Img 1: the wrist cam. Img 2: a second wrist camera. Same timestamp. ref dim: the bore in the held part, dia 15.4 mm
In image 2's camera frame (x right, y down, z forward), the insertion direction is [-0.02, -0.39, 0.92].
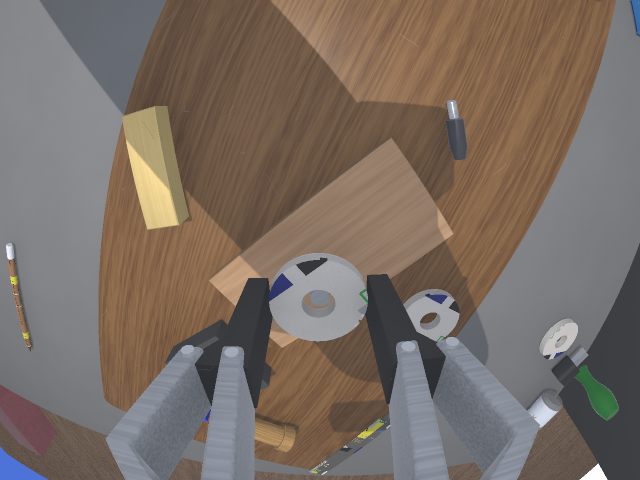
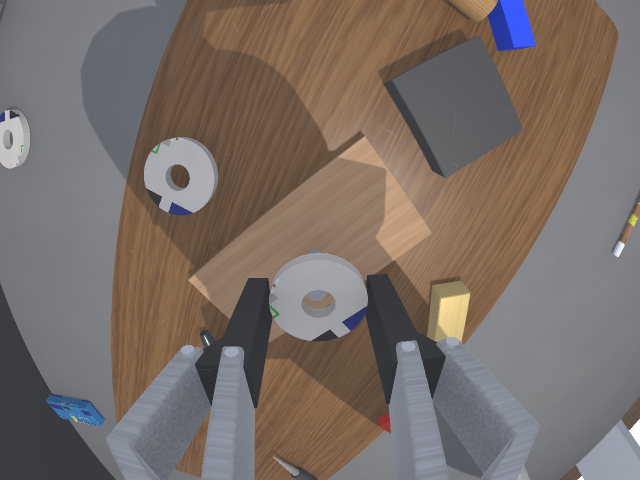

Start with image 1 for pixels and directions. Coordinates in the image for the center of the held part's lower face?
(318, 295)

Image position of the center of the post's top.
(320, 297)

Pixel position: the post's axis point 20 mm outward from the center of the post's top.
(321, 324)

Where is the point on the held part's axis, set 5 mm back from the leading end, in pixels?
(318, 301)

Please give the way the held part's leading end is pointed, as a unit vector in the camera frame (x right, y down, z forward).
[-0.02, -0.39, 0.92]

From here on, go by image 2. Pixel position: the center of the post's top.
(316, 292)

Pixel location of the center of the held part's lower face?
(318, 295)

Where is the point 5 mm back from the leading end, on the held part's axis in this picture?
(318, 301)

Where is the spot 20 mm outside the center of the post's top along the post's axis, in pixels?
(317, 318)

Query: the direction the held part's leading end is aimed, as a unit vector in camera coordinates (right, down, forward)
[-0.03, -0.39, 0.92]

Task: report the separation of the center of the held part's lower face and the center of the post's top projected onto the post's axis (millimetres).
0

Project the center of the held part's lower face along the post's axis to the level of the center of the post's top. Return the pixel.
(318, 295)

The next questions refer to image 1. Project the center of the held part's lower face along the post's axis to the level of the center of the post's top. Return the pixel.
(318, 295)

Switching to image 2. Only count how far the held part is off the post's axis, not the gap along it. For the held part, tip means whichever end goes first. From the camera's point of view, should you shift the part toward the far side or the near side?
The near side

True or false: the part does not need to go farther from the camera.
True

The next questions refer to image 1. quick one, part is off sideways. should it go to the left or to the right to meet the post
to the right
